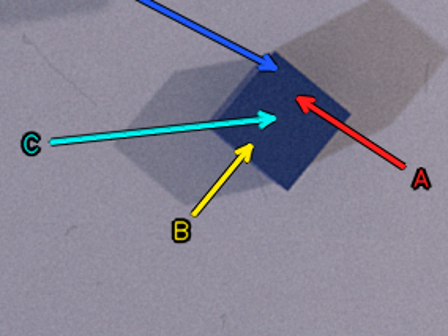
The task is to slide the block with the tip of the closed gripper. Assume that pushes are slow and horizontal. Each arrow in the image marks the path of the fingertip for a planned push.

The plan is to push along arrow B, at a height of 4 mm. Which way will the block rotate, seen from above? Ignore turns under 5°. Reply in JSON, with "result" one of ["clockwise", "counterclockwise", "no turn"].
{"result": "no turn"}
